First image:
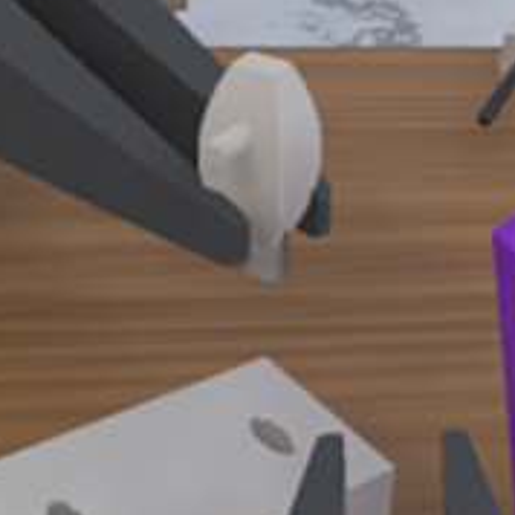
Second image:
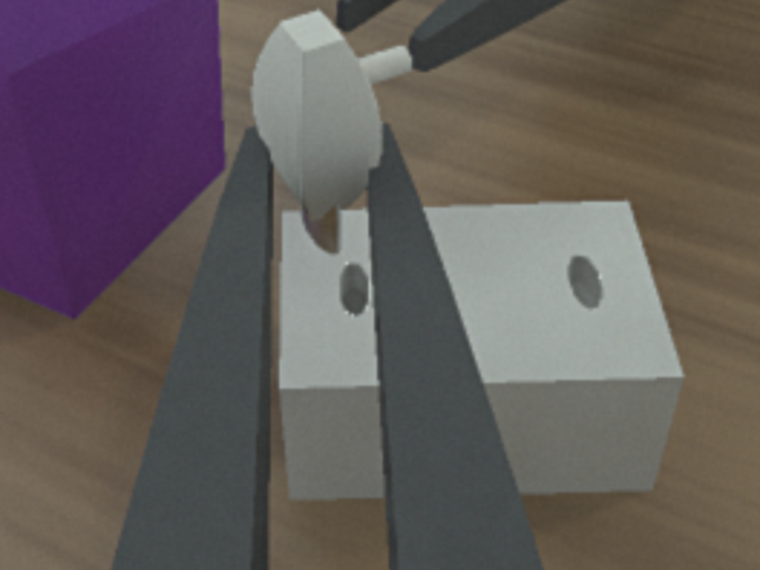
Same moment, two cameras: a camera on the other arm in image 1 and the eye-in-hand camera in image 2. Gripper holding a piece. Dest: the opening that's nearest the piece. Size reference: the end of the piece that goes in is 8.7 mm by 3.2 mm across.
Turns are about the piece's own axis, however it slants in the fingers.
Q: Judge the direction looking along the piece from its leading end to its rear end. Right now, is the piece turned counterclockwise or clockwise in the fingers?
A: Clockwise

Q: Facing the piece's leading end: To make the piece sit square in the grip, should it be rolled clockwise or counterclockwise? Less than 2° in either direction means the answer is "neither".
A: Counterclockwise

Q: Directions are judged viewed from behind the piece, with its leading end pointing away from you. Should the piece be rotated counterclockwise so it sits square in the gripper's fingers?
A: No

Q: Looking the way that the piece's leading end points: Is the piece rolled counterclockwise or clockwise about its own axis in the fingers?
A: Counterclockwise
